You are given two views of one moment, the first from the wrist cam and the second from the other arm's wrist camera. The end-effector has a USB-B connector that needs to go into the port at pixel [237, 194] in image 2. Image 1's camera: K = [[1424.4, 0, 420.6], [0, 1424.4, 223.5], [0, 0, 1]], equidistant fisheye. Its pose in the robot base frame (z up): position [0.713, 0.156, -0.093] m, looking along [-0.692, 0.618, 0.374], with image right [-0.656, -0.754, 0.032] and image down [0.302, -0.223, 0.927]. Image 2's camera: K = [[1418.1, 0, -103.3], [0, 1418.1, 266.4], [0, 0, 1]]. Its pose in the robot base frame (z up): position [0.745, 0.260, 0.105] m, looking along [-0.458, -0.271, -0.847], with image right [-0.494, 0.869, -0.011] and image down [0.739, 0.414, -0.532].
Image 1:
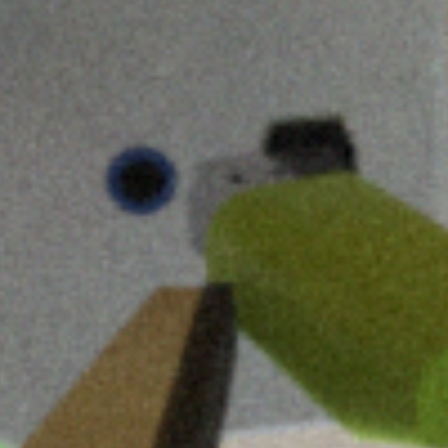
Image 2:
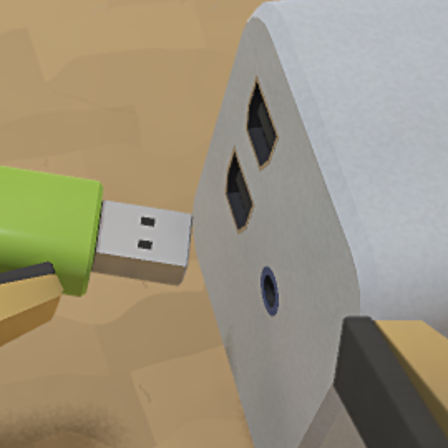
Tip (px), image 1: (231, 197)
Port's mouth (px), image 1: (308, 164)
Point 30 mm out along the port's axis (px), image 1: (360, 300)
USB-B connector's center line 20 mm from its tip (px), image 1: (340, 280)
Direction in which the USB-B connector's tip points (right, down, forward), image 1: [-0.51, -0.32, 0.80]
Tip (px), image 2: (186, 254)
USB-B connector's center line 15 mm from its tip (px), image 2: (71, 236)
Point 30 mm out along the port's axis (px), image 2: (16, 222)
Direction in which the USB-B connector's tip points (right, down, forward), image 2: [0.98, 0.16, -0.10]
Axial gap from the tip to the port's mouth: 8.9 mm
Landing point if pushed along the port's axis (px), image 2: (252, 246)
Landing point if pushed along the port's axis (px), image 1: (223, 163)

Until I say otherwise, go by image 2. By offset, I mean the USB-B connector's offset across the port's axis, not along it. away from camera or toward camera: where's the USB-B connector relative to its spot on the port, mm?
toward camera, 3.3 mm

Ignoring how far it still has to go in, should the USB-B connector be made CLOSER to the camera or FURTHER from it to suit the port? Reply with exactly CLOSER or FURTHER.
FURTHER

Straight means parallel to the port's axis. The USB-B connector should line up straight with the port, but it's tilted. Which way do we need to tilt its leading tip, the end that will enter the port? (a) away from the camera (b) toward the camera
a

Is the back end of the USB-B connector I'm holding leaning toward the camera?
No.

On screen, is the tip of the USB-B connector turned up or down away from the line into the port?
down

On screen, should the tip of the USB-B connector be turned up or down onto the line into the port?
up

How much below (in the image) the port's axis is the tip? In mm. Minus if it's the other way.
7.0

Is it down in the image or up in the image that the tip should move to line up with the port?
Up
